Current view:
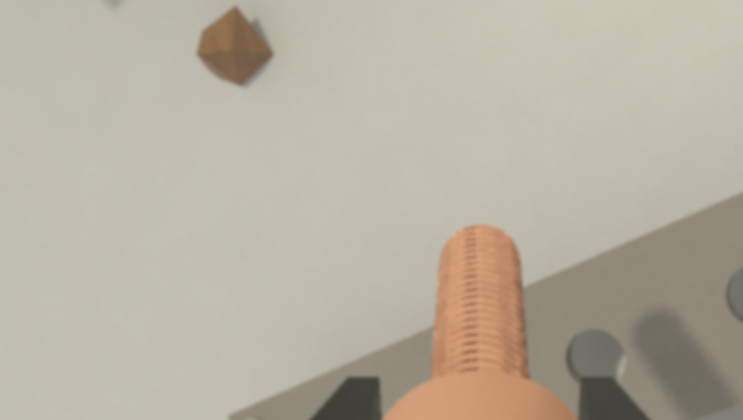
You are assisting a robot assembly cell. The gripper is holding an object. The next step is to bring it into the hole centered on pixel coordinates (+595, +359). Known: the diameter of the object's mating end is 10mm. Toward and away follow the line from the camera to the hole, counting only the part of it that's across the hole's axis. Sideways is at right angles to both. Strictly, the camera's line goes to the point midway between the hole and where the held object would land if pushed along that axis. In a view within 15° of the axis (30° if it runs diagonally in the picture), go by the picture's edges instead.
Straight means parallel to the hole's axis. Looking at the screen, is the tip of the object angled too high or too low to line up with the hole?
Too high
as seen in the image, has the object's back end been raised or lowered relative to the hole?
it's been lowered.
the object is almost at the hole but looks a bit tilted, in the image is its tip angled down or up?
its tip is angled up.
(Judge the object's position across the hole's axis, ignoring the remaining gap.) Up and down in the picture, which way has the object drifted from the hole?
Up
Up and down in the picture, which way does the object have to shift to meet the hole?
Down
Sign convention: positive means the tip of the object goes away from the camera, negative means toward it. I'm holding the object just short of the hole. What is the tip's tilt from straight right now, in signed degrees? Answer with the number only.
7
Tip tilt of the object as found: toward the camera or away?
As found, the tip is tilted 7° away from the camera.
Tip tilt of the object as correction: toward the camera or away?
As correction, the tip should be tilted 7° toward the camera.
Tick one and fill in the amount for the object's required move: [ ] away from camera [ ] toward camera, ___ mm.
Away from camera, 16.1 mm
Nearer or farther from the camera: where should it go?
farther
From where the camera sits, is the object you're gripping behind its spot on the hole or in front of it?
In front
